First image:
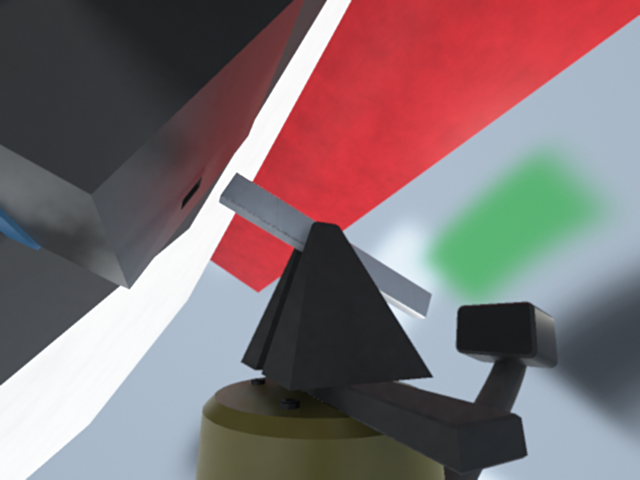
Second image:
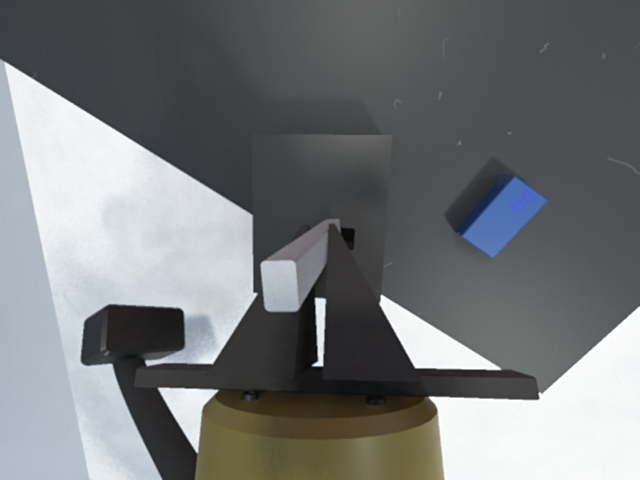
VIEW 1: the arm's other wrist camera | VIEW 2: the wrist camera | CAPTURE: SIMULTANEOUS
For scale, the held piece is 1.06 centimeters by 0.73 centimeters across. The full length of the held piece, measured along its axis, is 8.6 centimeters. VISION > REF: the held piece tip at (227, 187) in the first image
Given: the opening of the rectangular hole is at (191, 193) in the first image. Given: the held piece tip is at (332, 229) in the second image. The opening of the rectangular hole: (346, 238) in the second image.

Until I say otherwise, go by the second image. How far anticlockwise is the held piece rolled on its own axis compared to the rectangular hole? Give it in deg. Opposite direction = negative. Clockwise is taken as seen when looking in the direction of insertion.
6

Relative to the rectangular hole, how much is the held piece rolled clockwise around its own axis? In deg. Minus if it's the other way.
-6

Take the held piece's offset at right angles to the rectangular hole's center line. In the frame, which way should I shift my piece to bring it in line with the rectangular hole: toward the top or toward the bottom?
bottom

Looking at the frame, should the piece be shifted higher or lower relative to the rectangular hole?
Lower

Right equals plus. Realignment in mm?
6.3 mm

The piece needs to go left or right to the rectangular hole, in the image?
Right

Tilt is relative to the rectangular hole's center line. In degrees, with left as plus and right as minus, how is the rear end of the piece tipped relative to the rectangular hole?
+2°

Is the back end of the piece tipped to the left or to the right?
left
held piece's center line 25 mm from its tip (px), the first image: (291, 226)
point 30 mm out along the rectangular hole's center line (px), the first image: (268, 239)
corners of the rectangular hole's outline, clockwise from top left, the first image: (202, 175), (199, 187), (180, 210), (182, 200)
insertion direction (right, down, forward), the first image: [-0.82, -0.52, -0.24]
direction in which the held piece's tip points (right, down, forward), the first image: [-0.83, -0.51, -0.22]
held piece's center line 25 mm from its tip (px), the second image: (325, 238)
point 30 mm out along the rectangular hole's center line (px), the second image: (342, 250)
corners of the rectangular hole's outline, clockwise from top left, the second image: (339, 227), (355, 228), (354, 250), (338, 249)
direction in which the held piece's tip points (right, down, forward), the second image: [0.17, -0.17, 0.97]
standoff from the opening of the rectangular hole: 8.9 mm
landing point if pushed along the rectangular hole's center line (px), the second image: (334, 227)
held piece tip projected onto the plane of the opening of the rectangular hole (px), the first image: (203, 172)

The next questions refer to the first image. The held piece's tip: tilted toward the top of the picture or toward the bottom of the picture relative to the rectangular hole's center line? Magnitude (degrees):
1 deg down
